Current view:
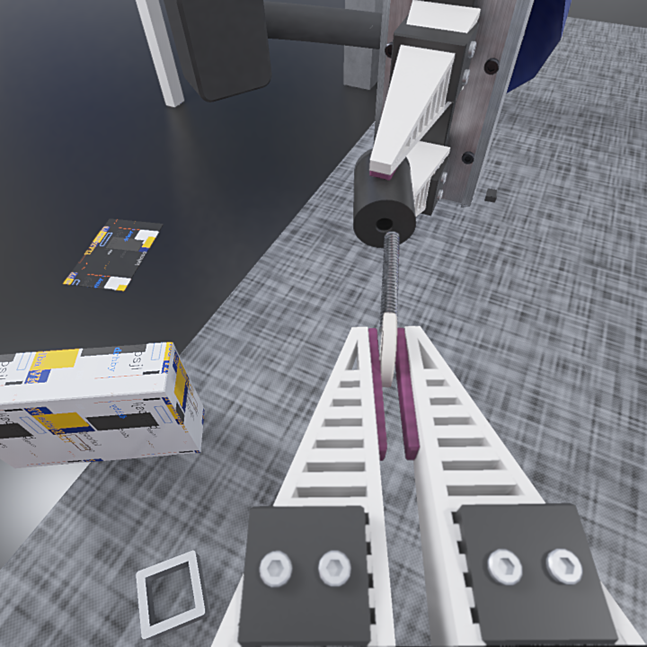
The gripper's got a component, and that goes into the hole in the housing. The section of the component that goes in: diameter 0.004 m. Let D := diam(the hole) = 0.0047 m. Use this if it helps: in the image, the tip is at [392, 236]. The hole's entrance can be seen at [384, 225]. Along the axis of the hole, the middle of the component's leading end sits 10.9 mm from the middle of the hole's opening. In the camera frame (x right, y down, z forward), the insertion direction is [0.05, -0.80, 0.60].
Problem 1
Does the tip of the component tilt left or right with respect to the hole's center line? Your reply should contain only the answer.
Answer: Right
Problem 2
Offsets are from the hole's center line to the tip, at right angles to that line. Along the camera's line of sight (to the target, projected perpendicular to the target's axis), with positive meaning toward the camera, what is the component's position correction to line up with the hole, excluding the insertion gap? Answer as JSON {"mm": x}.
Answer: {"mm": -5.4}
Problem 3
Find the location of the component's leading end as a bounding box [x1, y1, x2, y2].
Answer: [384, 231, 399, 242]
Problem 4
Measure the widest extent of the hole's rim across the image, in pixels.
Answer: 16 px
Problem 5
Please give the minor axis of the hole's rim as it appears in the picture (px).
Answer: 12 px
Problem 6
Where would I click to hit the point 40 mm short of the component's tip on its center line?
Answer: [386, 369]
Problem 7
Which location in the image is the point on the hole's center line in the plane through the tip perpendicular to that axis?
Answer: [385, 252]
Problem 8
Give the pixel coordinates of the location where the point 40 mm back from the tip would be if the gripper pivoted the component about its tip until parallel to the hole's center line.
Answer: [399, 370]
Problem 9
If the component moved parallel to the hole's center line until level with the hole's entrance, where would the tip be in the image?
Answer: [390, 209]
